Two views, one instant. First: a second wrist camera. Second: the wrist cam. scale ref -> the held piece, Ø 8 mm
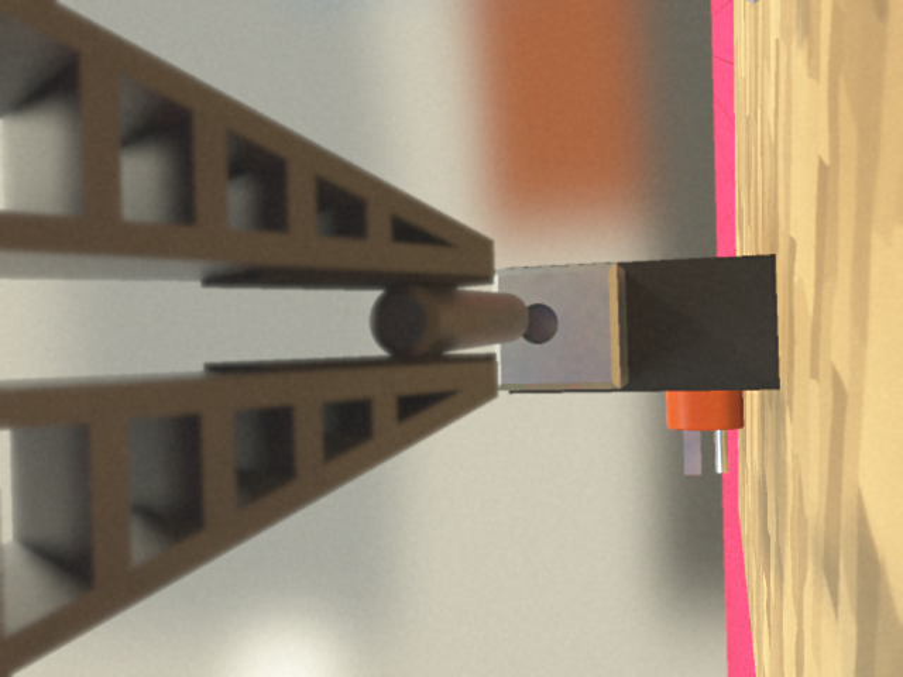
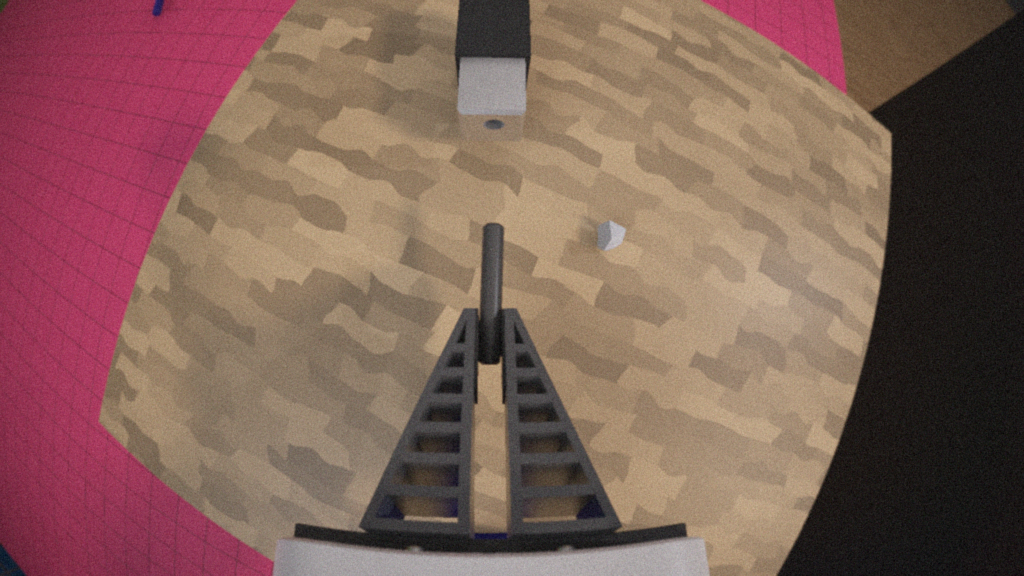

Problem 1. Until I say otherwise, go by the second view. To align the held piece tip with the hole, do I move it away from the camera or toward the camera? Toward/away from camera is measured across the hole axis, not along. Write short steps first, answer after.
Tip at (493, 224), hole at (493, 124)
Gap along the axis ≈ 40.4 mm
Pushed straight in, it lands at (494, 126)
Its miss has a component of 2.0 px away from the camera
Scale that way ≈ 1.17 px/mm
Offset = 2.0 / 1.17 = 1.7 mm
=> Toward

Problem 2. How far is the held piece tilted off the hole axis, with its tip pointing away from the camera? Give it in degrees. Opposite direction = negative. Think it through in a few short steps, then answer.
If it were straight, the held piece would be seen about 75° from end-on
It's seen about 74° from end-on
Its tail end leans 75 - 74 = 1° toward the camera, so its tip points away from the camera
=> 1
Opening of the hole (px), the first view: (537, 323)
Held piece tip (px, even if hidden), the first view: (506, 317)
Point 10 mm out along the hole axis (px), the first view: (529, 323)
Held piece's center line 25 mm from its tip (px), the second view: (491, 292)
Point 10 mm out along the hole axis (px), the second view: (493, 147)
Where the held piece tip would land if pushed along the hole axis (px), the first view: (546, 321)

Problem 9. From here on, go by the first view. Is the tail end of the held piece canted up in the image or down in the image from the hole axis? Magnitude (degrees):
1° down
